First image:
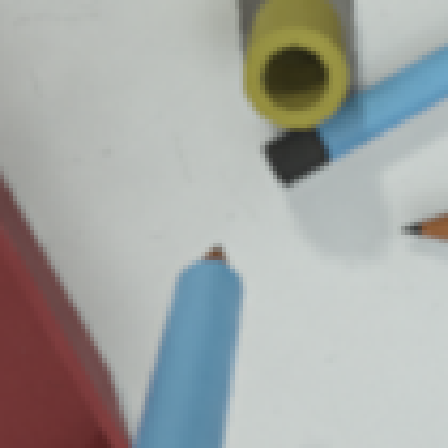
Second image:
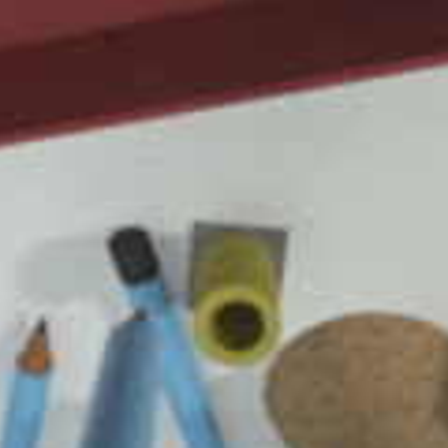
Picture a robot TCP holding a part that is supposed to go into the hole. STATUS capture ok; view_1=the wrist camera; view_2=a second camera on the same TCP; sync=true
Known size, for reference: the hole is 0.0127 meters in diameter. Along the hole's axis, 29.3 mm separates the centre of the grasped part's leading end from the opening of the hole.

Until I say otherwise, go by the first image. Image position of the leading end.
(218, 247)
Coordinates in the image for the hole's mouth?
(294, 78)
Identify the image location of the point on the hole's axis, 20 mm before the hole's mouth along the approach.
(293, 109)
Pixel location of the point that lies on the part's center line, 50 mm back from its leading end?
(187, 404)
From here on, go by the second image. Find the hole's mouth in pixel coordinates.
(237, 326)
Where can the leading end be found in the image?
(141, 310)
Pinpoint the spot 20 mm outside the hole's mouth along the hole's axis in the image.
(238, 366)
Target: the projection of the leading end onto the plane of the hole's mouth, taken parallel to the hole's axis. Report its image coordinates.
(151, 258)
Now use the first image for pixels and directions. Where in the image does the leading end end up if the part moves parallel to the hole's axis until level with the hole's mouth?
(229, 186)
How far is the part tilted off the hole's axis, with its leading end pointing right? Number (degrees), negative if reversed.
0
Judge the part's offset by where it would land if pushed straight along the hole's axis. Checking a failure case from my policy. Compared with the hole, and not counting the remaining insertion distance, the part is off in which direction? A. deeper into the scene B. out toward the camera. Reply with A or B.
A
